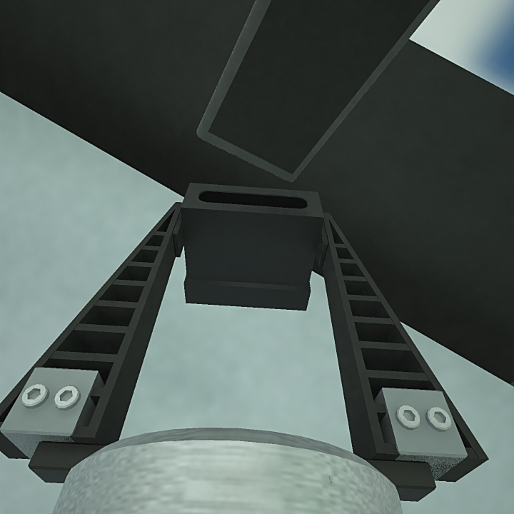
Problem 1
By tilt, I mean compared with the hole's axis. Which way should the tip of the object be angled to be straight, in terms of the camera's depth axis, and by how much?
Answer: Toward the camera, 12°
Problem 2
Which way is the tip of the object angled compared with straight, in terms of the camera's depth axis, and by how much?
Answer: Away from the camera, 12°
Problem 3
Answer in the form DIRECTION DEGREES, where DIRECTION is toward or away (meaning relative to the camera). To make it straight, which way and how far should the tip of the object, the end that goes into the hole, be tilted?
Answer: toward 12
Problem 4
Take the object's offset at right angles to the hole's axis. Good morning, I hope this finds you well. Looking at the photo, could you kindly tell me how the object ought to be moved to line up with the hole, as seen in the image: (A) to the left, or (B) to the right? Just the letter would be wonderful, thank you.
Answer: B
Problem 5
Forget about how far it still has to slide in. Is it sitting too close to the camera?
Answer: No
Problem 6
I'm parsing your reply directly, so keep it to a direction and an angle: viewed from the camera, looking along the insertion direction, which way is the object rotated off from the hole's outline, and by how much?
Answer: counterclockwise 3°
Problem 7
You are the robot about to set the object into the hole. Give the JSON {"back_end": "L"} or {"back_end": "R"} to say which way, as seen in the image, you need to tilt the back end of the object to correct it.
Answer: {"back_end": "L"}
